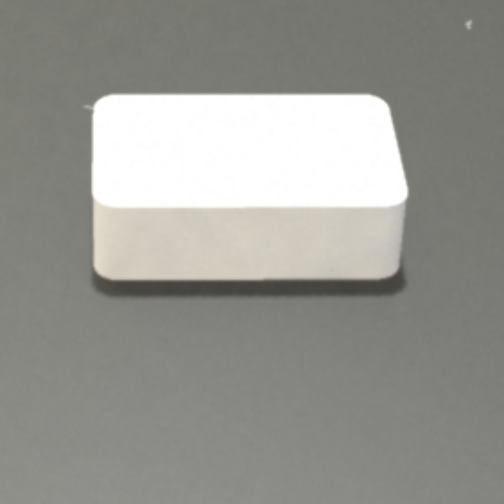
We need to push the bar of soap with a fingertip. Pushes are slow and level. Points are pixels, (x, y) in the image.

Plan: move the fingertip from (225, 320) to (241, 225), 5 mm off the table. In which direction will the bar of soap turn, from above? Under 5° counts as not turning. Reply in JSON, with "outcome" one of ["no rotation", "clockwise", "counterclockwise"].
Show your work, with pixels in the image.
In the image, it goes mostly up.
The center of mass is at (244, 184). Projected to the push's height, it's at (243, 204).
The push's line passes through the center of mass.
Pushing up, through the center of mass, slides it with almost no turn.
Answer: {"outcome": "no rotation"}
